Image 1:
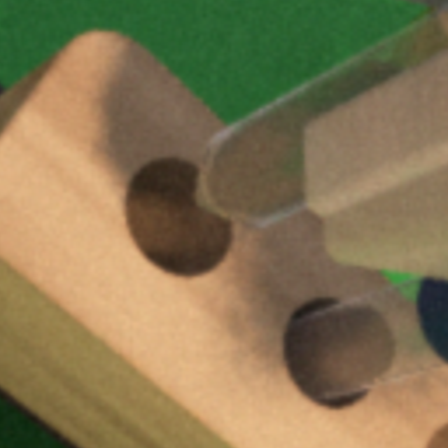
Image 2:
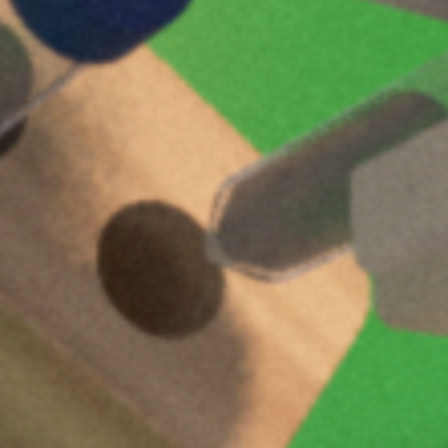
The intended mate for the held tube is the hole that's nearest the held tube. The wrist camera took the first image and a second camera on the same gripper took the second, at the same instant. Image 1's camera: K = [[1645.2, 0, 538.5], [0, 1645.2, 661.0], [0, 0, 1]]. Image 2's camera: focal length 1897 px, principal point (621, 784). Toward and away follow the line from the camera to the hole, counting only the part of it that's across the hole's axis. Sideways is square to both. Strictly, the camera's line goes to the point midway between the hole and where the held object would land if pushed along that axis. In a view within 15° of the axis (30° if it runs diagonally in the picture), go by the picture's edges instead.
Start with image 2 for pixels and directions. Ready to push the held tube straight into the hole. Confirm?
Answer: Yes. It's lined up and straight, so guide it straight in.
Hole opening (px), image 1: (179, 217)
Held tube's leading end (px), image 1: (205, 197)
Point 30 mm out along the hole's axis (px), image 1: (366, 125)
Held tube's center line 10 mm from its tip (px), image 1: (265, 168)
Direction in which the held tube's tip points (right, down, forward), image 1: [-0.63, 0.02, 0.78]
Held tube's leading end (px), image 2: (216, 250)
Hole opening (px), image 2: (162, 269)
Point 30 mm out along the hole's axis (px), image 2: (373, 160)
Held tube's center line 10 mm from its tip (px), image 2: (283, 216)
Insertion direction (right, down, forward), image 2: [-0.63, 0.02, 0.78]
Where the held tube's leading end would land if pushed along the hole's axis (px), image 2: (174, 271)
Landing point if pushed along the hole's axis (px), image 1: (169, 216)
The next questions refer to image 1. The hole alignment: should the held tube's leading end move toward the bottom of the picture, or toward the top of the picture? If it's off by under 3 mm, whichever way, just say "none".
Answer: none
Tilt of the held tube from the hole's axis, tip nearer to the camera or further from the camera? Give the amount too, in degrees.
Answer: 0°
